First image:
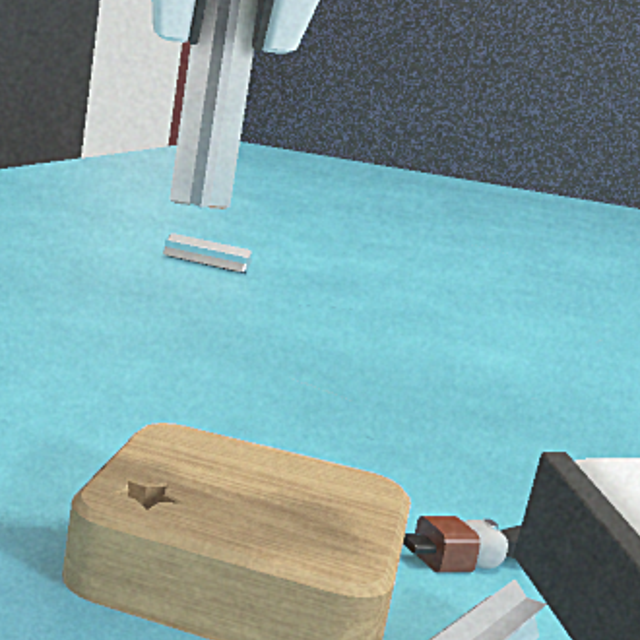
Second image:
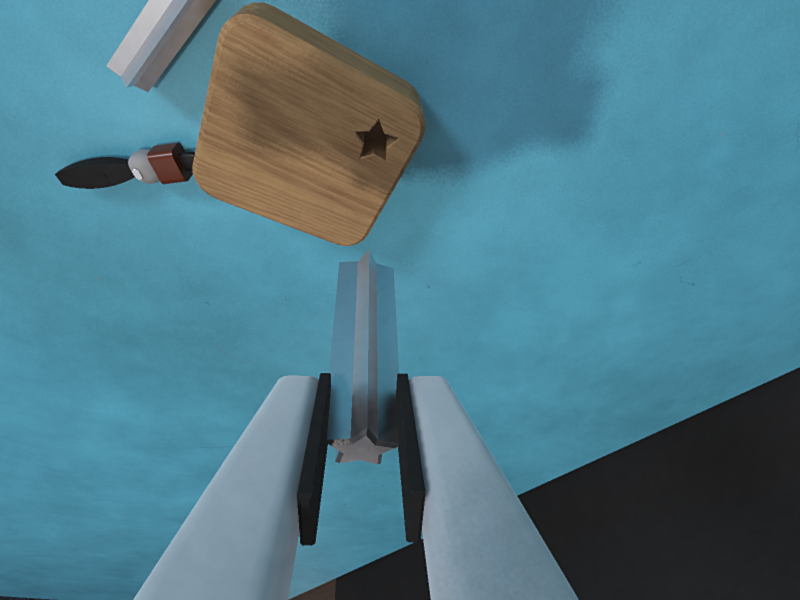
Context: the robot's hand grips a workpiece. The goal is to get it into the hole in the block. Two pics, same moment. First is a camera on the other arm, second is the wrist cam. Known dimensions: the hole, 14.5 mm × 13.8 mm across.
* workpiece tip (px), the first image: [198, 204]
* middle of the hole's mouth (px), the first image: [146, 493]
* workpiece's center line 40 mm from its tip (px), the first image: [226, 12]
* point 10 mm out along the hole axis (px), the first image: [152, 451]
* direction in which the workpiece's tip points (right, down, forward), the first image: [-0.11, 0.97, 0.22]
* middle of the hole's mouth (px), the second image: [375, 142]
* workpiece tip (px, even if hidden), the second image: [365, 270]
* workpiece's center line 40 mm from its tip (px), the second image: [362, 425]
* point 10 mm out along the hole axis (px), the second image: [375, 155]
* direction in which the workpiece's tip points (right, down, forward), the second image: [-0.05, -0.70, 0.71]
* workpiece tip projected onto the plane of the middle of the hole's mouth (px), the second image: [368, 148]
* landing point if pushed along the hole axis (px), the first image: [157, 489]

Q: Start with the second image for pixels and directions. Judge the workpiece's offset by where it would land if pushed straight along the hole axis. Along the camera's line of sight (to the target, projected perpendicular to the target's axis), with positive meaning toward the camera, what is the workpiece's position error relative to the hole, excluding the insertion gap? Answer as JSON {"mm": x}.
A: {"mm": -2.1}

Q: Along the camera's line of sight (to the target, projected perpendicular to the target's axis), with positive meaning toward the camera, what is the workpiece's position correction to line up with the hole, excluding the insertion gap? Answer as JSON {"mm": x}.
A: {"mm": 2.1}

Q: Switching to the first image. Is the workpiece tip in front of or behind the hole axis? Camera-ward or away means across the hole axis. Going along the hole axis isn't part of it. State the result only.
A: behind

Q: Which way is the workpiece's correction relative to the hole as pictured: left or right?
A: Left
